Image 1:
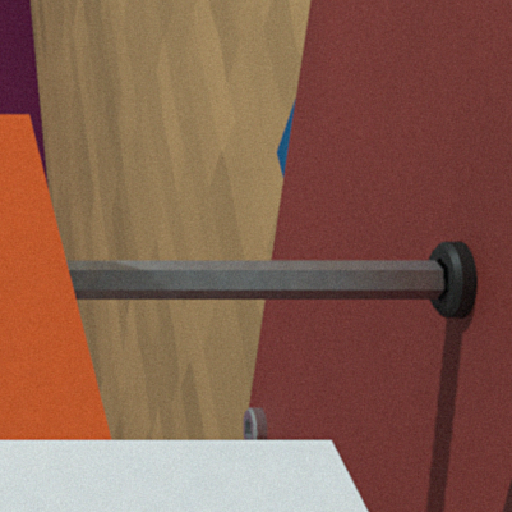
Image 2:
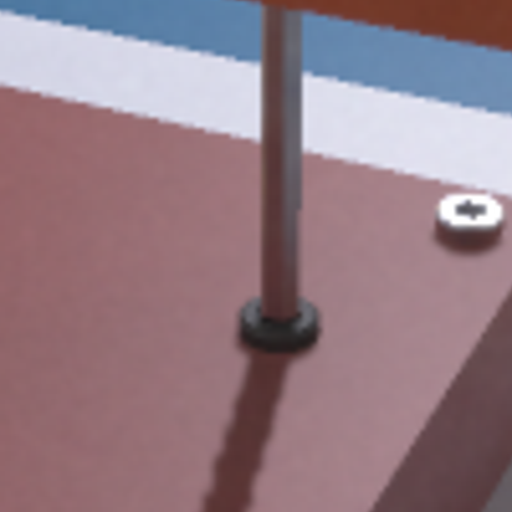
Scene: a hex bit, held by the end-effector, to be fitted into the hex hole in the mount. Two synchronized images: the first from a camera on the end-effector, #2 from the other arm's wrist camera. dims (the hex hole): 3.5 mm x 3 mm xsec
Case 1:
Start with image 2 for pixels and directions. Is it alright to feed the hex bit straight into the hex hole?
Yes. It's lined up and straight, so guide it straight in.

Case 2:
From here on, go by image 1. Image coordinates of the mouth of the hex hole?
(440,279)

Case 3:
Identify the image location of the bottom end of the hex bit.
(438,280)

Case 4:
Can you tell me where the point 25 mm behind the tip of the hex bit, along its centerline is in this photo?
(115,280)

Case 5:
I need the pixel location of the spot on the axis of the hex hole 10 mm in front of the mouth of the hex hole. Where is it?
(311,279)

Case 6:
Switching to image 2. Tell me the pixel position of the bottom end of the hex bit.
(279,311)

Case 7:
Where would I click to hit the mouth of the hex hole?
(279,312)

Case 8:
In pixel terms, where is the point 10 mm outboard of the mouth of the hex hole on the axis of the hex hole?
(280,193)

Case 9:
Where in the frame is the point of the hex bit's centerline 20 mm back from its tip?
(281,66)

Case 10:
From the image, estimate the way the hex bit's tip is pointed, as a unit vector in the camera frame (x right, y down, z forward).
[0.06, 0.85, 0.52]

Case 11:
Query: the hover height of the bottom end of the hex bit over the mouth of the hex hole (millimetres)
0.2 mm

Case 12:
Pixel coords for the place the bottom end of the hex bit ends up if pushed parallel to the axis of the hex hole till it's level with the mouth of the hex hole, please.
(279,312)

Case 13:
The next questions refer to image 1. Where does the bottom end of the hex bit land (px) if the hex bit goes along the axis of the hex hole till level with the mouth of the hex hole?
(440,280)
